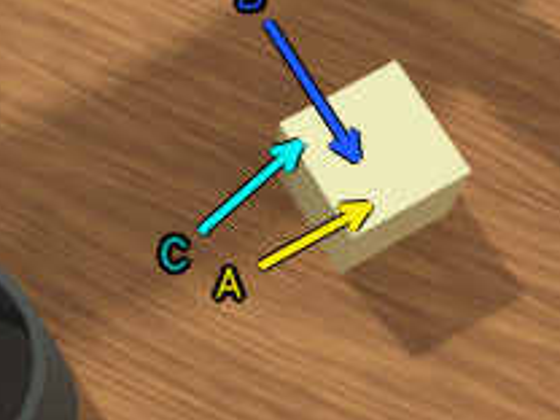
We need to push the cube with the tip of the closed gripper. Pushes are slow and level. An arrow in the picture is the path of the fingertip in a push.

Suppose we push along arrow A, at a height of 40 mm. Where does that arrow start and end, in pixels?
From [262, 265] to [366, 206]

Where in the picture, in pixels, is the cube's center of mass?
[367, 169]

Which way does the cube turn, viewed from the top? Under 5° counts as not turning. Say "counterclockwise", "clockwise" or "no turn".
counterclockwise
